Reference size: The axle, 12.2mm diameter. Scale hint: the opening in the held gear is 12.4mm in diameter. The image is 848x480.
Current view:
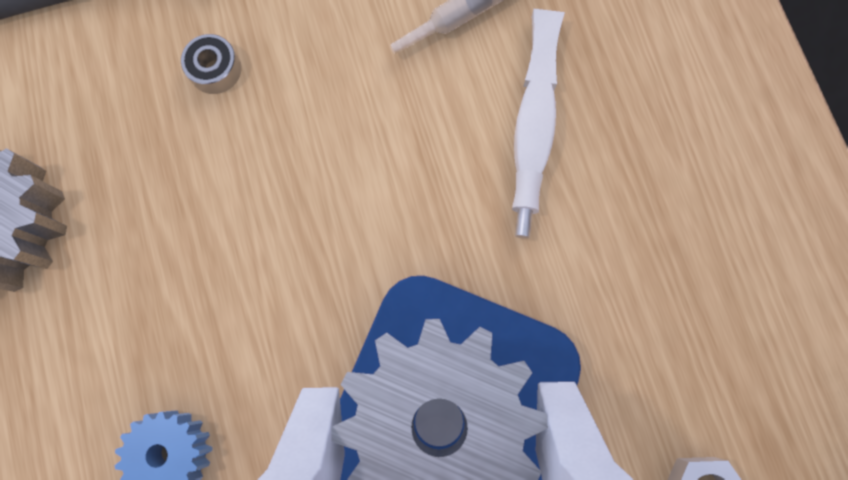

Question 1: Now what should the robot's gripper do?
It's lined up and straight, so guide it straight on.
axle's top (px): (439, 421)
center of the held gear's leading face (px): (438, 422)
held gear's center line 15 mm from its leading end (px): (439, 426)
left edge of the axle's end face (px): (415, 421)
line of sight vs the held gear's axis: 3°
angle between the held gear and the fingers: 33°
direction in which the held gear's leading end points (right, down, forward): [0.02, 0.21, 0.98]
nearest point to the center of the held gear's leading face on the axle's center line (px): (439, 423)
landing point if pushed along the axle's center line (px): (438, 421)
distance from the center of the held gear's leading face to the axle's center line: 0.1 mm
